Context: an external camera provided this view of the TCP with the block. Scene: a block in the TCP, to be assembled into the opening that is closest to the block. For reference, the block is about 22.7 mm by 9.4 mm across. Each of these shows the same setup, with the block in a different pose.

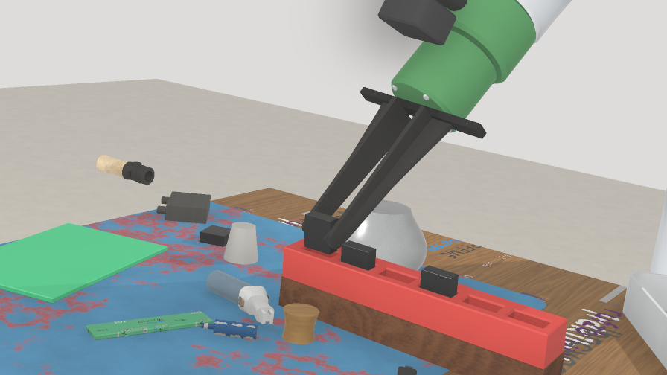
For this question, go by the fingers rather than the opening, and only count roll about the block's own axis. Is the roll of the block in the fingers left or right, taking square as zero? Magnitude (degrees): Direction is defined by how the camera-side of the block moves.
right, 16°
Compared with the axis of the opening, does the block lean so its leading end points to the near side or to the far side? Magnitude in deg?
0°
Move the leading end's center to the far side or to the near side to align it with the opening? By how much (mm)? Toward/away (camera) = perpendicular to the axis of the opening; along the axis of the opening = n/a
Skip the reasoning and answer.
far side, 0.4 mm
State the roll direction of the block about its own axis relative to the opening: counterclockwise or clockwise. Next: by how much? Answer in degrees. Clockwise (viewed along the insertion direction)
0°
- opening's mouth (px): (321, 250)
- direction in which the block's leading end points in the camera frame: [-0.04, 0.95, 0.32]
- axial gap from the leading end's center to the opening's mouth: 1.3 mm

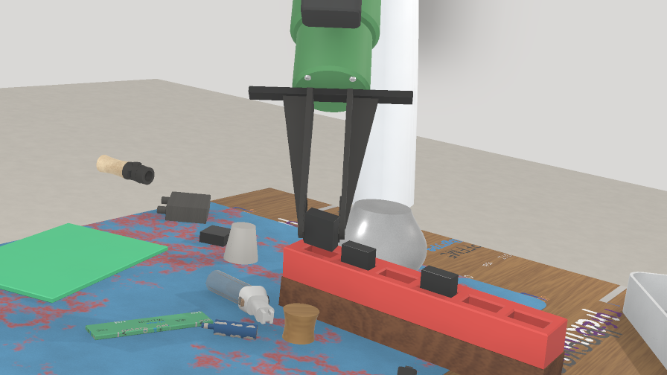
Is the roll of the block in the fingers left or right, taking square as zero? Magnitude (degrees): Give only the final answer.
left, 24°
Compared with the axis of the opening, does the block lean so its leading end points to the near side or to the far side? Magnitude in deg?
far side, 11°
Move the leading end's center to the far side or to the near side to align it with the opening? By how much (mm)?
far side, 0.6 mm
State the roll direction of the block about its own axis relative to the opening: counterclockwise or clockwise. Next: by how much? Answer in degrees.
counterclockwise, 10°
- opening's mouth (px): (321, 250)
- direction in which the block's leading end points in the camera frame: [-0.06, 0.87, 0.49]
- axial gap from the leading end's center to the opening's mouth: 4.8 mm

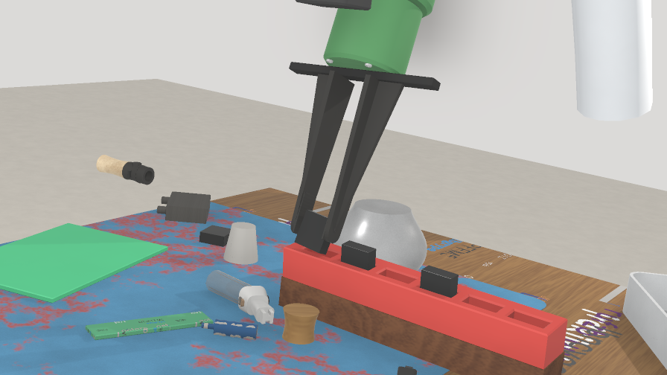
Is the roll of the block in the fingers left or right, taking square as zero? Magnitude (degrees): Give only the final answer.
right, 3°
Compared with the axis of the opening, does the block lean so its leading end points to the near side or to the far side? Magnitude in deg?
near side, 18°
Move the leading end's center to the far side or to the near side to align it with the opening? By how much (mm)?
far side, 4.6 mm
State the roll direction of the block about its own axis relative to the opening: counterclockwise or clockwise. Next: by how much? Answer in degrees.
0°
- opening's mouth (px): (321, 250)
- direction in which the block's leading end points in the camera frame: [-0.36, 0.93, 0.02]
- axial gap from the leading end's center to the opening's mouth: 3.1 mm

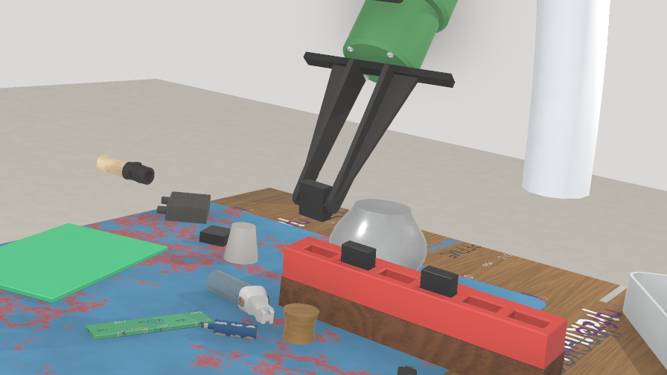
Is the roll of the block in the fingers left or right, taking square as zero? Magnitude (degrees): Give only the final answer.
left, 9°
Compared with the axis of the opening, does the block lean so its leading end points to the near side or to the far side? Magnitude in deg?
0°
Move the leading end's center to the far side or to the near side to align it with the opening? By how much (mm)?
near side, 14.8 mm
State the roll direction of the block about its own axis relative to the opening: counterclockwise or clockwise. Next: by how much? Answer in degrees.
clockwise, 4°
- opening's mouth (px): (321, 250)
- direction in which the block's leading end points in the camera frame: [-0.04, 0.94, 0.33]
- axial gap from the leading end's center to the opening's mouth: 20.0 mm

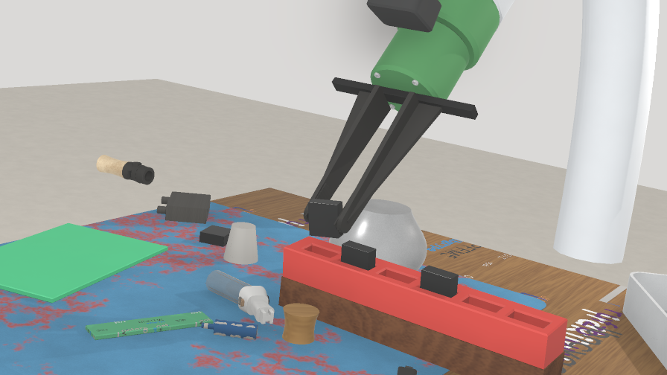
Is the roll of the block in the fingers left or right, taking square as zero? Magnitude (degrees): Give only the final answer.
right, 14°
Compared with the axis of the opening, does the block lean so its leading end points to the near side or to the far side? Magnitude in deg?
near side, 3°
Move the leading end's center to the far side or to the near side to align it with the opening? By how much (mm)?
near side, 4.9 mm
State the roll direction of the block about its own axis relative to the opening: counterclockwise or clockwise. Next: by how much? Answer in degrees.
counterclockwise, 14°
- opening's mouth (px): (321, 250)
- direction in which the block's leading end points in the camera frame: [0.03, 0.96, 0.27]
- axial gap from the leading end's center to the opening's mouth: 10.0 mm

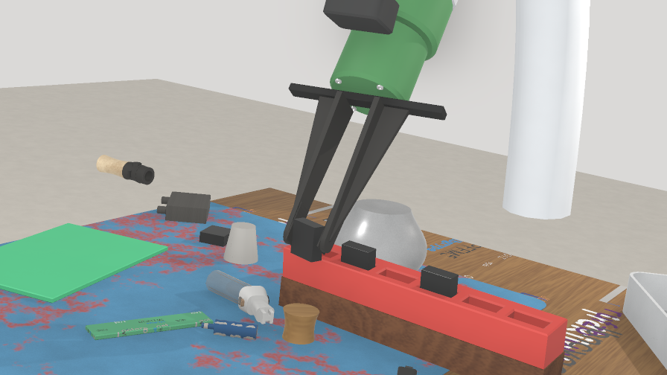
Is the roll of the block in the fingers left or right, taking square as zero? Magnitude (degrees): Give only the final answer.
left, 20°
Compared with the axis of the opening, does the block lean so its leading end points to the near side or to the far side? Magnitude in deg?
near side, 5°
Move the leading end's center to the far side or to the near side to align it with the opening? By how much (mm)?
far side, 14.4 mm
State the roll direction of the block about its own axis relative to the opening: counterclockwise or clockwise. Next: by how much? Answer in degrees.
clockwise, 12°
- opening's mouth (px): (321, 250)
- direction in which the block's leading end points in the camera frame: [-0.10, 0.96, 0.24]
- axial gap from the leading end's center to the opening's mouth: 0.9 mm

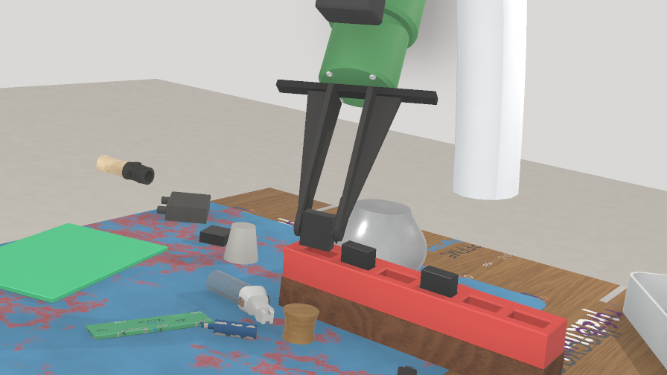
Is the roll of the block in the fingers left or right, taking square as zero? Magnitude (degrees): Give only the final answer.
0°
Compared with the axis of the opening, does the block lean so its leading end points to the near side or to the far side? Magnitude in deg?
near side, 4°
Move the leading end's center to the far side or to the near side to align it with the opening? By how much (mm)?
far side, 1.3 mm
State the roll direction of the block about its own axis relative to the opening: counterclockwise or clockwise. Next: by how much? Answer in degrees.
counterclockwise, 18°
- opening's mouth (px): (321, 250)
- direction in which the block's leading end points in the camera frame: [-0.13, 0.96, 0.26]
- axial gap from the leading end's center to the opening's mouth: 3.3 mm
